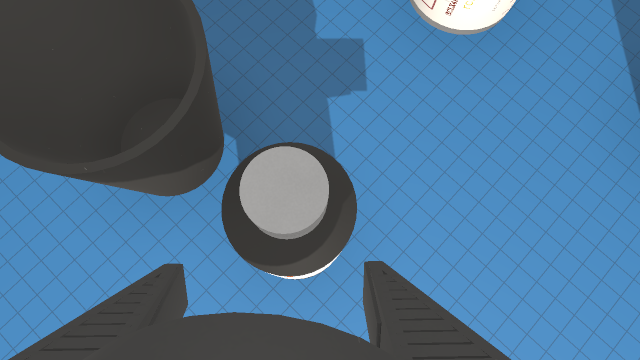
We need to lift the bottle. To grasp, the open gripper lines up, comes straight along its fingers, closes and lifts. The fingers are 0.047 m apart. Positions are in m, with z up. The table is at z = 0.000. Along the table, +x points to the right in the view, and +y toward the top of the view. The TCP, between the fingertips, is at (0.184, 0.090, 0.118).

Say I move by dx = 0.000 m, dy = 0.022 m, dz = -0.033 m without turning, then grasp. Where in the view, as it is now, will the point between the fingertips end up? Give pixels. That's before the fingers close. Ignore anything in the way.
(284, 219)

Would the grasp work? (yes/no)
yes

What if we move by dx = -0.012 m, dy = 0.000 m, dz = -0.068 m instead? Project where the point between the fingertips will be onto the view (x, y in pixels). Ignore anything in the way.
(259, 284)

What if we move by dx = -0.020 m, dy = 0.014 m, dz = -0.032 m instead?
(225, 242)

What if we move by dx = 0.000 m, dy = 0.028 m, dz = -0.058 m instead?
(288, 213)

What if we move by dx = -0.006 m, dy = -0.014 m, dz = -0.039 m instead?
(264, 325)

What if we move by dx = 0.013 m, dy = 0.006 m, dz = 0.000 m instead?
(325, 260)

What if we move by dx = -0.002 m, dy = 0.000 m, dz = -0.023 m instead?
(273, 283)
